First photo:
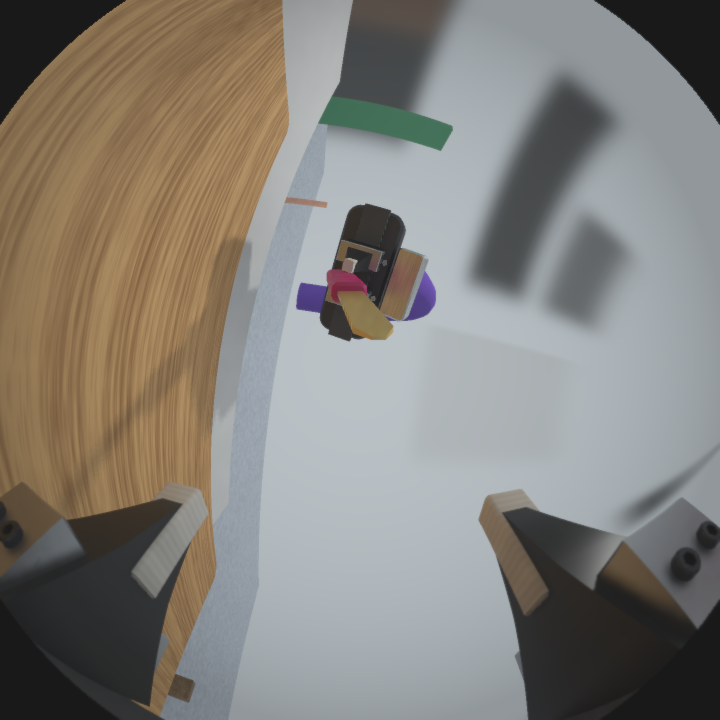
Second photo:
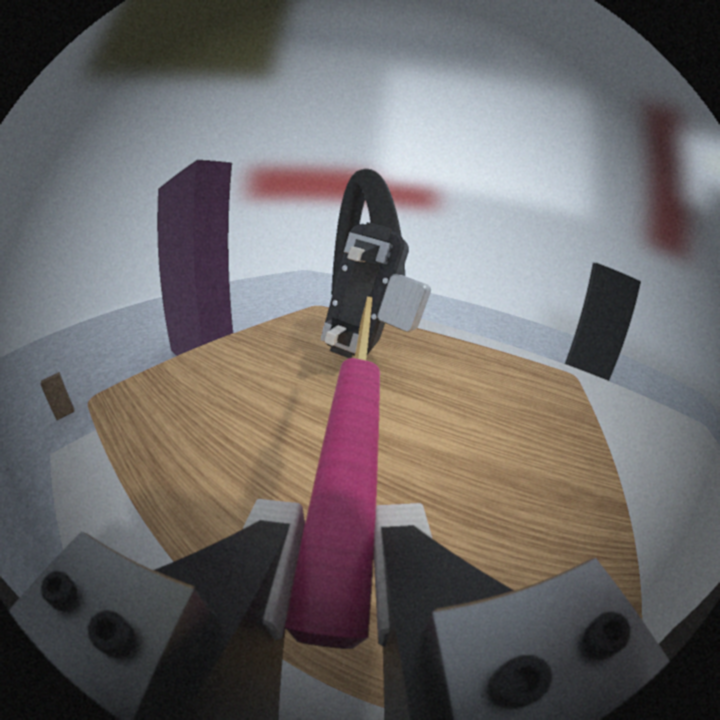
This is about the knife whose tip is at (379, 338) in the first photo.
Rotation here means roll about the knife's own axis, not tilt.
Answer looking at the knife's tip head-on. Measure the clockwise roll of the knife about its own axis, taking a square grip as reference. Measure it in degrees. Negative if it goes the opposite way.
-14
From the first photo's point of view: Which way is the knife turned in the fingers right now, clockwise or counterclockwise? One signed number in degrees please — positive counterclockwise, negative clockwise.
14
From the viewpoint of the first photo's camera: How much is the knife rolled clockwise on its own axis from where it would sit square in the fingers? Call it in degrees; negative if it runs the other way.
-14
